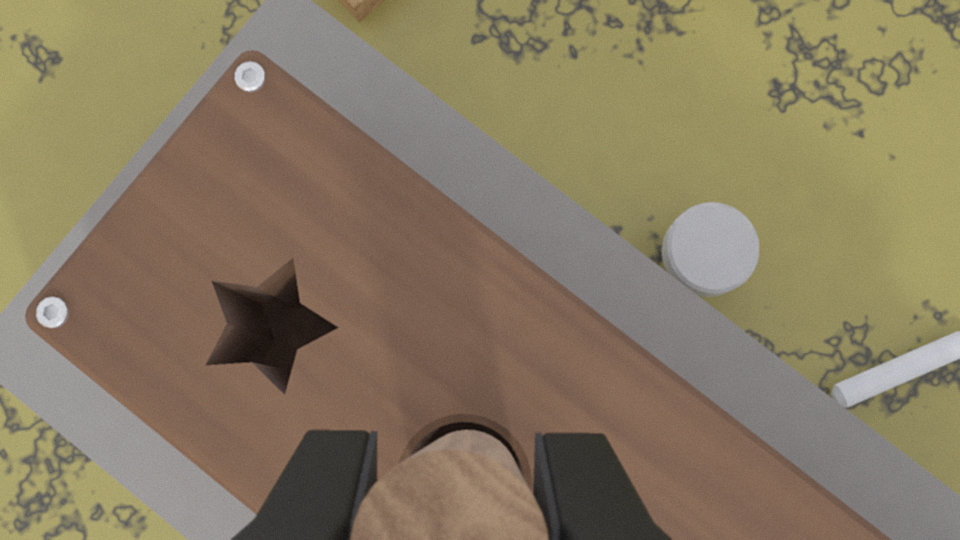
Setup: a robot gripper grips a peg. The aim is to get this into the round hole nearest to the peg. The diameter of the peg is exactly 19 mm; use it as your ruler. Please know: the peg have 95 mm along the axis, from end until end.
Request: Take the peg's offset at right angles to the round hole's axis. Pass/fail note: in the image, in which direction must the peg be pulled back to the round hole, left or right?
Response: Left
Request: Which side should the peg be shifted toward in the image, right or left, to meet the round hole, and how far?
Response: Left, 0.8 mm
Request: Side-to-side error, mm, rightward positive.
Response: 0.8 mm
